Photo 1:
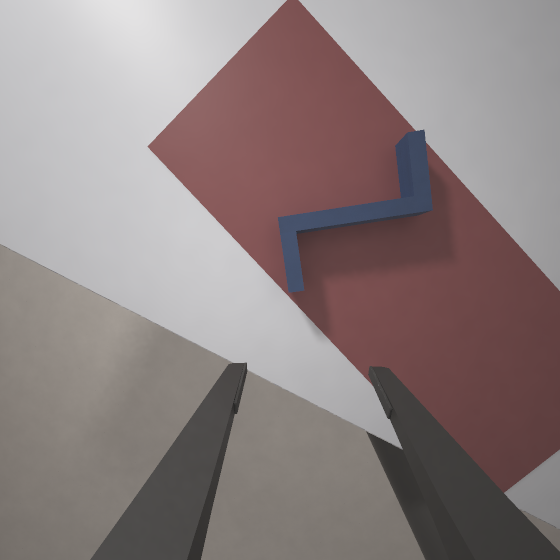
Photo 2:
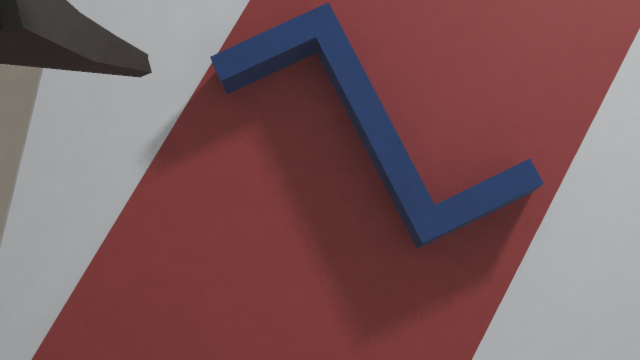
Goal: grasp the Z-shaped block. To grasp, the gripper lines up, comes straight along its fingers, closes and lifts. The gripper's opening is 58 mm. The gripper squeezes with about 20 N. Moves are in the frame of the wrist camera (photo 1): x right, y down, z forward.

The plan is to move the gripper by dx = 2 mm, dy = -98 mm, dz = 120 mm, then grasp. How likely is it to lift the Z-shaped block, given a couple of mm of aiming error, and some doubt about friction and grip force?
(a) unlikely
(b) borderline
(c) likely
a

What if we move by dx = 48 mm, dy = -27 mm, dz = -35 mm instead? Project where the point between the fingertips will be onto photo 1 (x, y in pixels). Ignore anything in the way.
[463, 324]

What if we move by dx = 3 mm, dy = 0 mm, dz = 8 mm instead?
[310, 363]

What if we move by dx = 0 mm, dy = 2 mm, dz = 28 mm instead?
[302, 355]

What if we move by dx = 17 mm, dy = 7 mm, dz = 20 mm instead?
[334, 368]
